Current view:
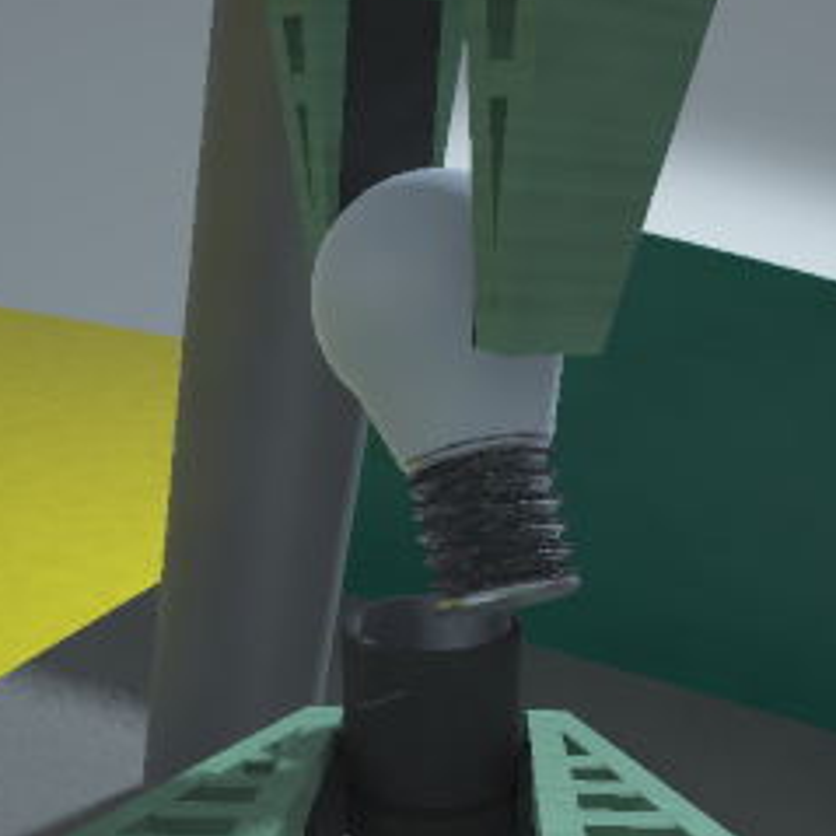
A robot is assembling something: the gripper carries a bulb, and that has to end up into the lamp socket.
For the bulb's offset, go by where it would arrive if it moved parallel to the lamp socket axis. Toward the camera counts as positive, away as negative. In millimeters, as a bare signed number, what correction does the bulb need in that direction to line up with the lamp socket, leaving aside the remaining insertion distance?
-3
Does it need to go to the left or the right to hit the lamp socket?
left
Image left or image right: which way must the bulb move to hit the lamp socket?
Image left
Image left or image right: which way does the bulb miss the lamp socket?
Image right
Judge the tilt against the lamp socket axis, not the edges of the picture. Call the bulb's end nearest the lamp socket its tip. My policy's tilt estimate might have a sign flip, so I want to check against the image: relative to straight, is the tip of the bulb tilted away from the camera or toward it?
The tip is tilted toward the camera.
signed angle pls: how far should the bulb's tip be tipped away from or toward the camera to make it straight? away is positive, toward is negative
+25°
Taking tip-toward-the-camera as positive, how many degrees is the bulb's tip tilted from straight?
25 degrees
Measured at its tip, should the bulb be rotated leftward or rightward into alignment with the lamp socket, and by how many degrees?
Leftward, 12°
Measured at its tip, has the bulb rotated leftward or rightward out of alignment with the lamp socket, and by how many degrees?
Rightward, 12°
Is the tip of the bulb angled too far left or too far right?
Too far right
